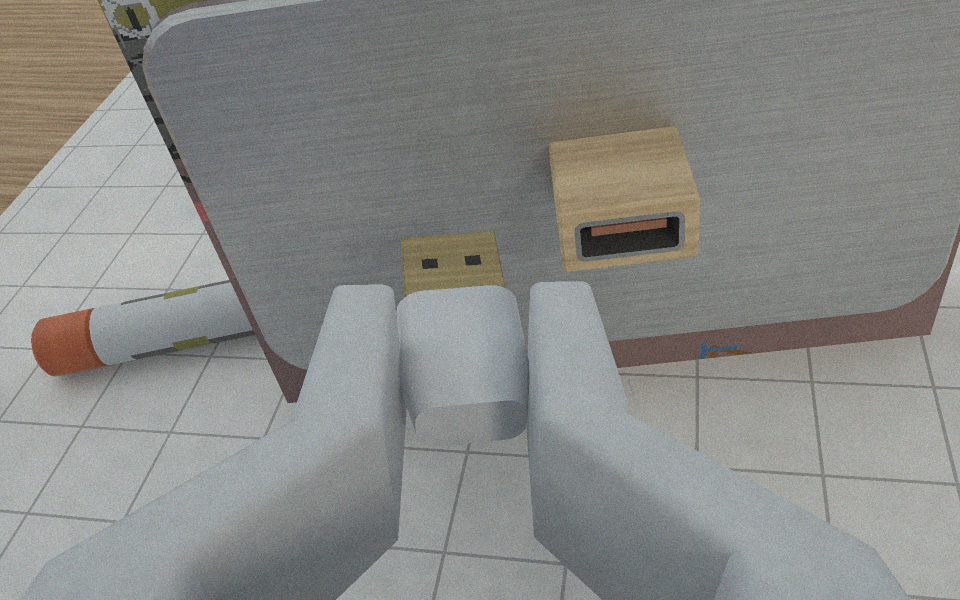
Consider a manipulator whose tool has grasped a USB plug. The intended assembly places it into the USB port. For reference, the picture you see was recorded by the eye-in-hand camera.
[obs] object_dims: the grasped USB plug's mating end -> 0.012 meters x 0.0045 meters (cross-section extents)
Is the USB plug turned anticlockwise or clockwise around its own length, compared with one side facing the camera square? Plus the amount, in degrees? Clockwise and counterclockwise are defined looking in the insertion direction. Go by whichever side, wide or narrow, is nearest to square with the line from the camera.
Clockwise, 3.8 degrees

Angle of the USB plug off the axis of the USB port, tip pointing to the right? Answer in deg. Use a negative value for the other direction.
-5.5

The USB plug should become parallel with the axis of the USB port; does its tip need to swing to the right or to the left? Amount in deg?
Right, 5.5 degrees

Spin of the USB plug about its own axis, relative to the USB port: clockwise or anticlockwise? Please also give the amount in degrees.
Clockwise, 7.8 degrees

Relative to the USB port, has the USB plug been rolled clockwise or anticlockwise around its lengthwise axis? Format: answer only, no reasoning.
Clockwise

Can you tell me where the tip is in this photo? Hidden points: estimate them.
(448, 246)

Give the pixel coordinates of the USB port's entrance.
(629, 236)

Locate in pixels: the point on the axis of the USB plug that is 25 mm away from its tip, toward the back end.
(467, 393)

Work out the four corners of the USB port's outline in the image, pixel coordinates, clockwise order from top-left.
(579, 227), (679, 215), (678, 246), (582, 257)

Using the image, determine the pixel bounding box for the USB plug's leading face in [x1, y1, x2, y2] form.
[400, 229, 494, 263]

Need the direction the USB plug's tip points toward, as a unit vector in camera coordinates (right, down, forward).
[-0.11, -0.68, 0.73]

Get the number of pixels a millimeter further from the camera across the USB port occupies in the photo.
5.9

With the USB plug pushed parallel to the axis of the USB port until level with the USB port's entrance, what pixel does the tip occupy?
(448, 243)

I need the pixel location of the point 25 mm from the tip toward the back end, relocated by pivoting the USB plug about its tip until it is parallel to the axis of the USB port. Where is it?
(445, 396)

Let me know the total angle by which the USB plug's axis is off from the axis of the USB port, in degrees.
5.5 degrees
